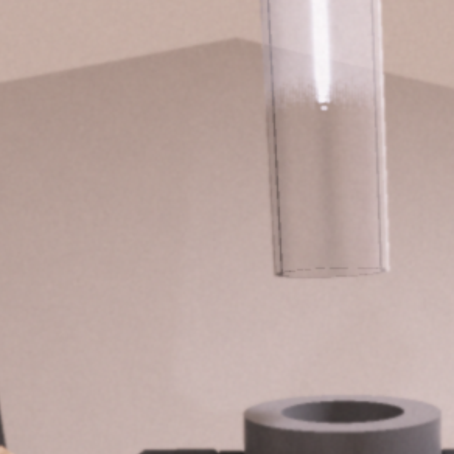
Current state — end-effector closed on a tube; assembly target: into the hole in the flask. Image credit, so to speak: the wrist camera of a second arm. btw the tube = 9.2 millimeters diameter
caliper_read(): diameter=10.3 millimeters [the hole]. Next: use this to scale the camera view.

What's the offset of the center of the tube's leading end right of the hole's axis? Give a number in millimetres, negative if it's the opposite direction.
-0.8
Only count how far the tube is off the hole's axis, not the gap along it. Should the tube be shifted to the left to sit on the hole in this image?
No
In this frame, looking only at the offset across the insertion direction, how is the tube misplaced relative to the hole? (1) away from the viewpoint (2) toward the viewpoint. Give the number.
2
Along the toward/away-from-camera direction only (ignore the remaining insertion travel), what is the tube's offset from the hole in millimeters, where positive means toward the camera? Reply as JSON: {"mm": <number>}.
{"mm": 1.8}
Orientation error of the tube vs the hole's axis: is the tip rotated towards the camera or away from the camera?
away
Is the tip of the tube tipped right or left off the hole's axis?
right
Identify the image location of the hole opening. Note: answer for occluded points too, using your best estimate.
(342, 411)
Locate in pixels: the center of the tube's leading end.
(331, 272)
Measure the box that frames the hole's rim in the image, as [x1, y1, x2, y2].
[280, 400, 404, 423]
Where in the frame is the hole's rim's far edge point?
(342, 400)
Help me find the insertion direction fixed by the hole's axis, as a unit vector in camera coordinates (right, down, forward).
[0.00, 0.99, 0.11]
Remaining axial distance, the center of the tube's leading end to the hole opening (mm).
11.6 mm
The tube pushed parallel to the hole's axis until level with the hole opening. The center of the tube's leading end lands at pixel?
(332, 415)
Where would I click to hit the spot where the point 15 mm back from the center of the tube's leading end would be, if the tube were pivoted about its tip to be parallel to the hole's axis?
(330, 80)
